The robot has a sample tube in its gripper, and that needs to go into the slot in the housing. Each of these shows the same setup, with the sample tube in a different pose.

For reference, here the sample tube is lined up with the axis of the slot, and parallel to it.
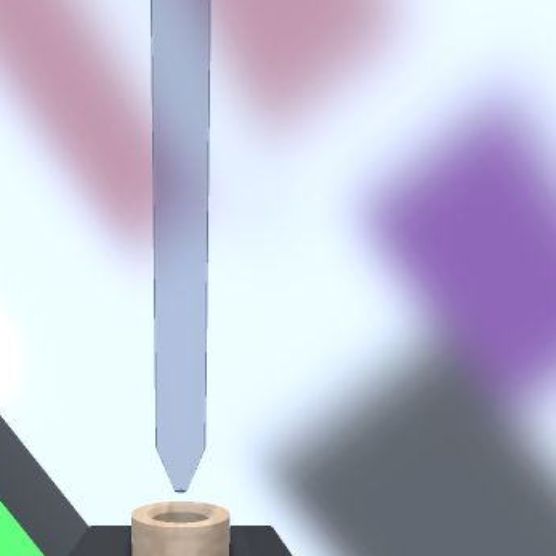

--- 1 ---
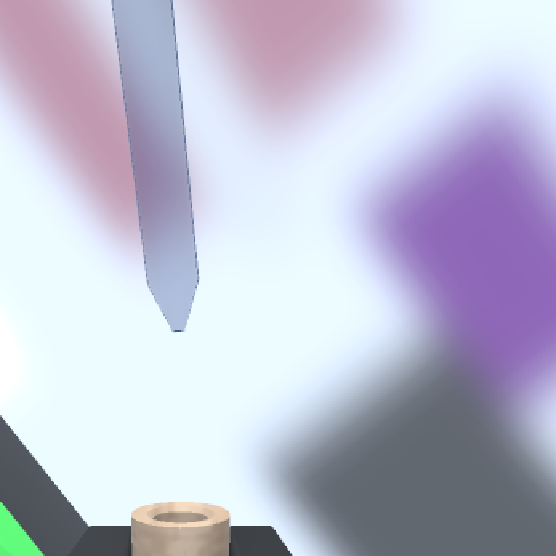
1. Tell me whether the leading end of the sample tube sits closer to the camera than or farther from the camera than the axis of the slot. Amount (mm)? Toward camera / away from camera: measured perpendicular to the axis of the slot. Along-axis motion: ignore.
farther, 4 mm
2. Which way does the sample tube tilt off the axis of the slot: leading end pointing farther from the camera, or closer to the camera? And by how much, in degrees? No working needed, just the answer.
farther, 7°
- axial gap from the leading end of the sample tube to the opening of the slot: 29 mm

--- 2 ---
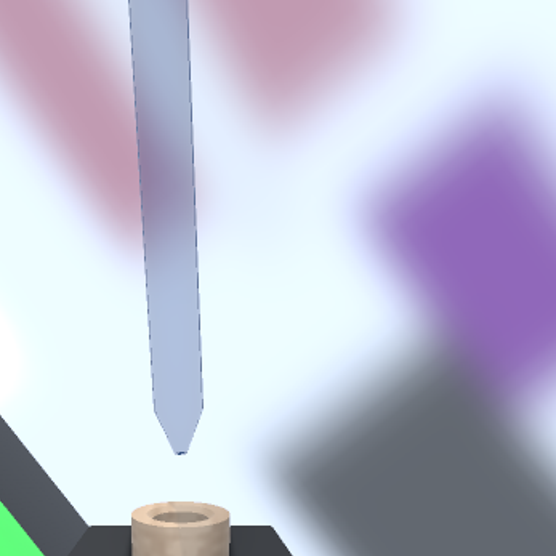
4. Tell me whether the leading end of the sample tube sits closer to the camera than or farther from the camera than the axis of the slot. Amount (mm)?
farther, 3 mm
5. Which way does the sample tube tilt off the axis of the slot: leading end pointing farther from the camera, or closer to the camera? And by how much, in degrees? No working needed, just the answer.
farther, 1°
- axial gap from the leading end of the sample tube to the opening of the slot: 10 mm

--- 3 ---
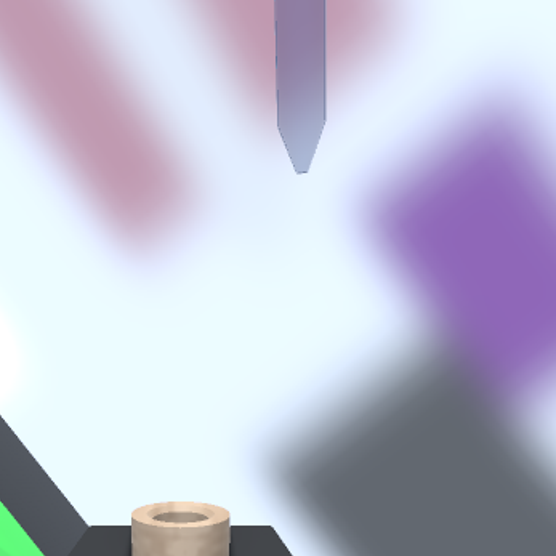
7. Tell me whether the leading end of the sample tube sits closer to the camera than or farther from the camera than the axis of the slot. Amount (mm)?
farther, 25 mm
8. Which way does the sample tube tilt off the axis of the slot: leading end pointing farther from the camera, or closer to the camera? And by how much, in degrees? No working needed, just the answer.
farther, 3°
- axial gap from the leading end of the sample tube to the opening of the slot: 55 mm

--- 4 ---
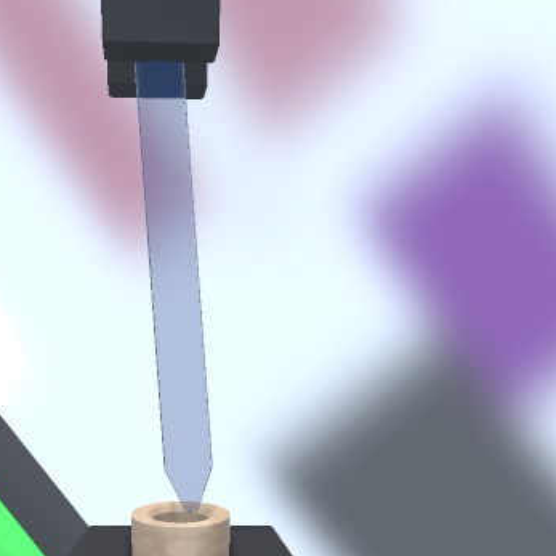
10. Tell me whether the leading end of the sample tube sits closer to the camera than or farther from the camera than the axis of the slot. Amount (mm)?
0 mm
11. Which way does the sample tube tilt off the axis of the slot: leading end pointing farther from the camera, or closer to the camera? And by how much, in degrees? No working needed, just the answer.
closer, 18°
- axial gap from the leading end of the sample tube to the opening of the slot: 0 mm

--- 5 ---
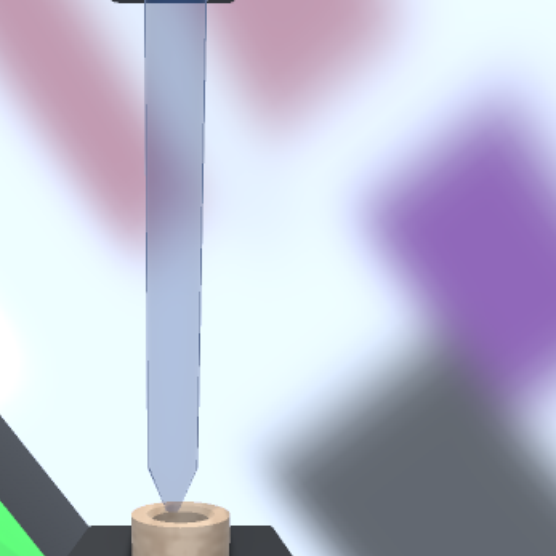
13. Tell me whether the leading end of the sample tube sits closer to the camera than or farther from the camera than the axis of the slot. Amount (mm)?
closer, 2 mm
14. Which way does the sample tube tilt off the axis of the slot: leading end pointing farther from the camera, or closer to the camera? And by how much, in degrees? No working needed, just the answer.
farther, 2°
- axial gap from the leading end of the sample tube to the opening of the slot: 1 mm

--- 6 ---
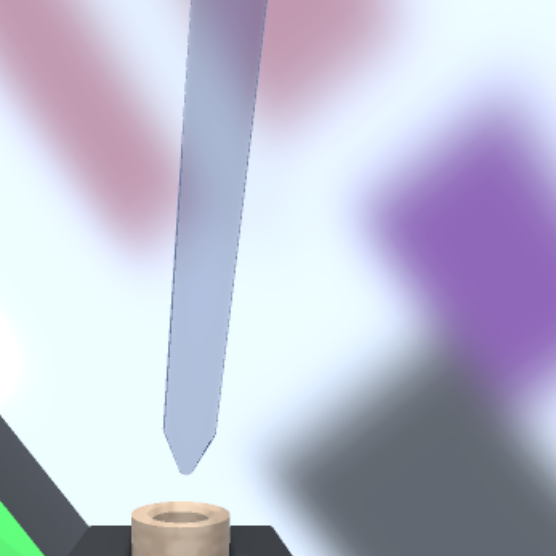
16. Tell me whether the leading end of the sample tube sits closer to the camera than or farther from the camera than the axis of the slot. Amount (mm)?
closer, 4 mm
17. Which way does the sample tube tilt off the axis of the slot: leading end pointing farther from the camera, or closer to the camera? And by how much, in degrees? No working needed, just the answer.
farther, 20°
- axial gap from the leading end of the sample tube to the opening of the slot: 8 mm

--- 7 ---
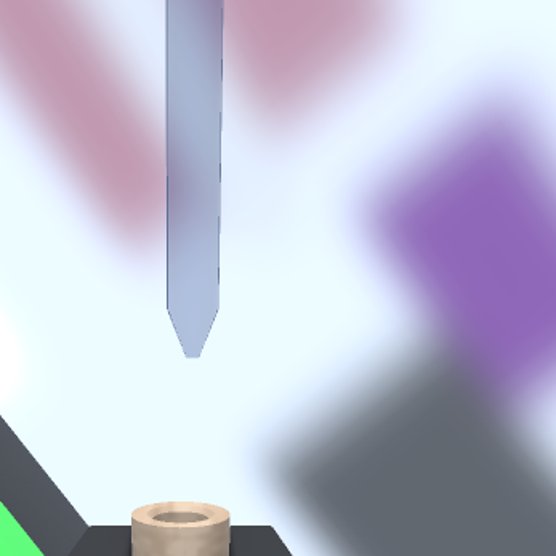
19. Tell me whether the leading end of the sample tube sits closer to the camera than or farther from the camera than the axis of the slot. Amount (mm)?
farther, 2 mm
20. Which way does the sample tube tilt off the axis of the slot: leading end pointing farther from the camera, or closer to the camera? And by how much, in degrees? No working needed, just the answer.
closer, 3°
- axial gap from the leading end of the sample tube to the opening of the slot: 25 mm
